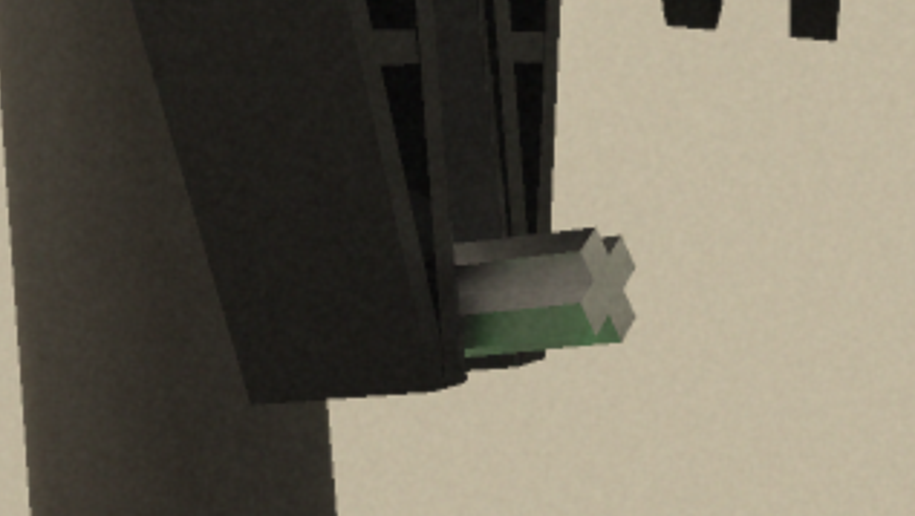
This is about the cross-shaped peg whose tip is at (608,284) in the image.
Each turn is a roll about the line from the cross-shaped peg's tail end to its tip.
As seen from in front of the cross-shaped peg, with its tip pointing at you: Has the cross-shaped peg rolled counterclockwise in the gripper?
yes
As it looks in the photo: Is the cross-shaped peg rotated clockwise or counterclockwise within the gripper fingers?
counterclockwise
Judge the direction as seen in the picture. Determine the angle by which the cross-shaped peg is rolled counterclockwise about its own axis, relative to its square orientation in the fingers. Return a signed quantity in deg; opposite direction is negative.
31
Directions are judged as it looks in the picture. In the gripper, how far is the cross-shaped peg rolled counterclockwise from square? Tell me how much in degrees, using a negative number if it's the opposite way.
31
